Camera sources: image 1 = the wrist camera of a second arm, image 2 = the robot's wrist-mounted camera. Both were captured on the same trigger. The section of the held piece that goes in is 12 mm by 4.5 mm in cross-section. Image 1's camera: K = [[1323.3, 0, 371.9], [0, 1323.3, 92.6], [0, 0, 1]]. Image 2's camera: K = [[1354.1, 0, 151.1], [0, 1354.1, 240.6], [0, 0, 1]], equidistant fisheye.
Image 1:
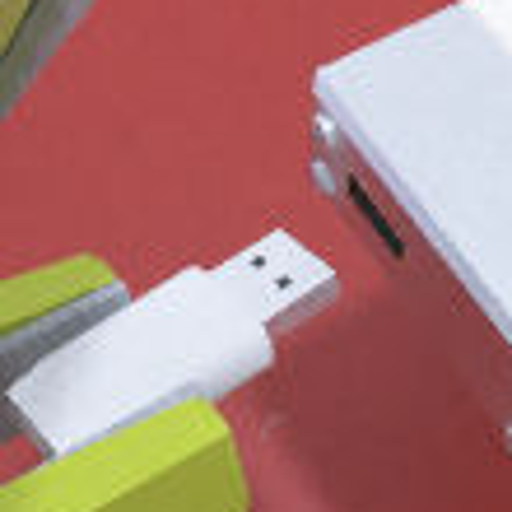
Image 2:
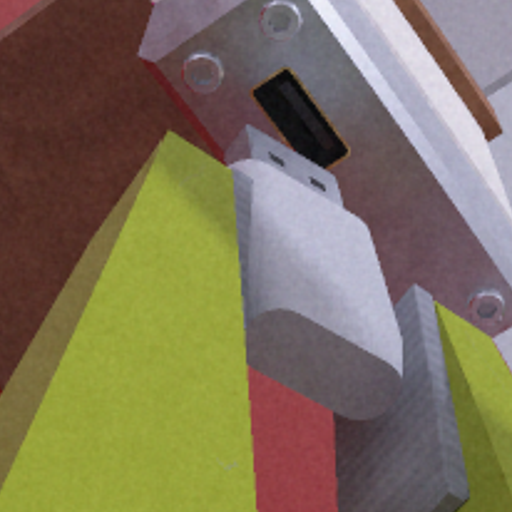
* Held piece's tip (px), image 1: [310, 261]
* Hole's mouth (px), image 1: [375, 217]
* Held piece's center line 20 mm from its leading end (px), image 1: [178, 348]
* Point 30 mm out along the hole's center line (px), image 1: [164, 329]
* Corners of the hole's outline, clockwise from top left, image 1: [349, 170], [405, 243], [402, 265], [347, 193]
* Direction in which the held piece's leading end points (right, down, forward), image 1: [0.76, -0.45, 0.46]
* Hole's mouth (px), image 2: [300, 122]
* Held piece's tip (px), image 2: [280, 164]
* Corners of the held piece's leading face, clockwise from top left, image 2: [246, 122], [336, 175], [312, 206], [223, 153]
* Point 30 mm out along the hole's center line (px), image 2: [304, 232]
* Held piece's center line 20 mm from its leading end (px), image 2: [299, 255]
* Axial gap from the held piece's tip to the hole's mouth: 9.5 mm
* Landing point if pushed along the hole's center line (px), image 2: [280, 133]
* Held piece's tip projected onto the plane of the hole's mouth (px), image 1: [373, 228]

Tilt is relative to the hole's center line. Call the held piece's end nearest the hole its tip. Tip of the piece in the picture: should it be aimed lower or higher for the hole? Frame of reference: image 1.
lower

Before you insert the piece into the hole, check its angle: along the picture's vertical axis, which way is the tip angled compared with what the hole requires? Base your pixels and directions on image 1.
Up

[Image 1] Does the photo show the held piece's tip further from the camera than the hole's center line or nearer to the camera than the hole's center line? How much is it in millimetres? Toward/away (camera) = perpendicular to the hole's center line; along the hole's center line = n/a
2.5 mm further

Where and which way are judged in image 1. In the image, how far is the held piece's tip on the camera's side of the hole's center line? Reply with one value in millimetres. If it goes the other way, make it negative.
-2.5

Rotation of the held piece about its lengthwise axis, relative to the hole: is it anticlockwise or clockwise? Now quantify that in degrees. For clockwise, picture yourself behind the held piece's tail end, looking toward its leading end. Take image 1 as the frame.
20° anticlockwise

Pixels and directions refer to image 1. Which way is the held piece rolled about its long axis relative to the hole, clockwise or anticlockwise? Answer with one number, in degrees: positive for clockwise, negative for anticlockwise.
-20

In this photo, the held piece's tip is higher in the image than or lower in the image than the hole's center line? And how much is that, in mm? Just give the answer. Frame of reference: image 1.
1.0 mm lower

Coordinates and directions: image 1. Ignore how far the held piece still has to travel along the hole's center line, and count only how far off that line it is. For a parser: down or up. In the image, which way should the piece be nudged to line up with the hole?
up

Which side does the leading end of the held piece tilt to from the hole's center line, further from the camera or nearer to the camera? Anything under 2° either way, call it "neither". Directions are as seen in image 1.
Further

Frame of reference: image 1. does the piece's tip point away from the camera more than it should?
yes
